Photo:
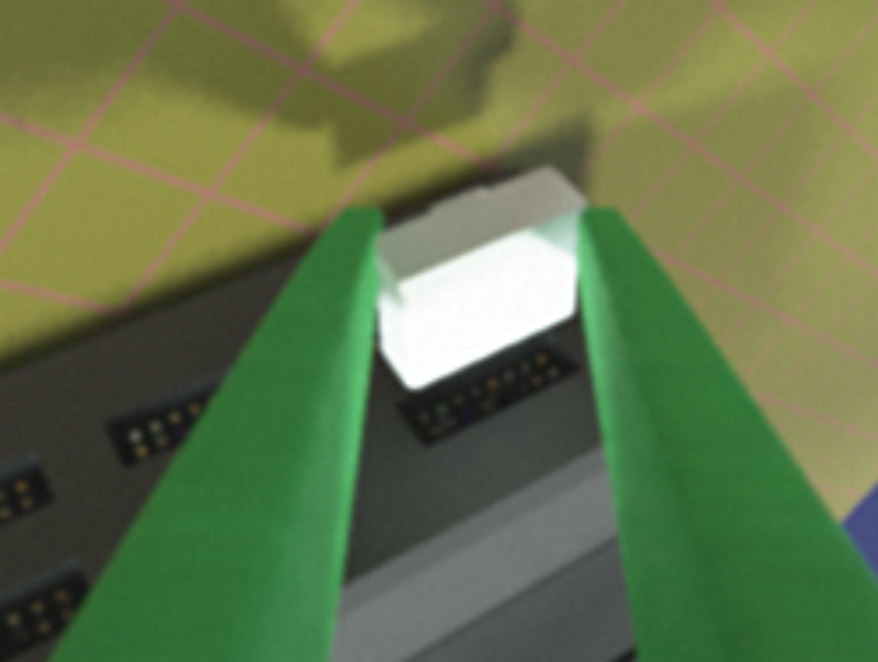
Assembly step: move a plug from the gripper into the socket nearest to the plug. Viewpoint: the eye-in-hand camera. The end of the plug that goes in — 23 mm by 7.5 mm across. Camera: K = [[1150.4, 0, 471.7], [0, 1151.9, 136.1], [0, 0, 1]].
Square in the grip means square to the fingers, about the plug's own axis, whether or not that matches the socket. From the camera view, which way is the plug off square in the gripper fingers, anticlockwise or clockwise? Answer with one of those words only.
anticlockwise
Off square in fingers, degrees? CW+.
-32°
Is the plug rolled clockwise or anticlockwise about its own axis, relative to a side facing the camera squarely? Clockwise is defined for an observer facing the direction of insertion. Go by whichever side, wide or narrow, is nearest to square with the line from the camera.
anticlockwise
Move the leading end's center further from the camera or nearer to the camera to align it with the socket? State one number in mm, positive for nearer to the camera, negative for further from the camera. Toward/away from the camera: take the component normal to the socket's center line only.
2.5
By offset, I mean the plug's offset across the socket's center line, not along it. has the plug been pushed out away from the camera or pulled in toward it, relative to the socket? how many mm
pushed out away from the camera, 2.5 mm
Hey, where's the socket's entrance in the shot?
(490,386)
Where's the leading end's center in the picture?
(479,329)
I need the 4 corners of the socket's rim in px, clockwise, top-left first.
(393,404), (549,329), (584,369), (424,450)
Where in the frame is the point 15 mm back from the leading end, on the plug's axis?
(479,239)
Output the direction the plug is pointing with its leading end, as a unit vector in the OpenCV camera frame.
[0.00, 0.79, 0.62]
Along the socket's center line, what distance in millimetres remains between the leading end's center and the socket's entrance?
7.7 mm
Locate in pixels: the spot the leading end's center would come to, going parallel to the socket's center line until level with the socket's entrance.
(477,370)
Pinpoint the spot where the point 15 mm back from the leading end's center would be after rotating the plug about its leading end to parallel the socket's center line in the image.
(482,242)
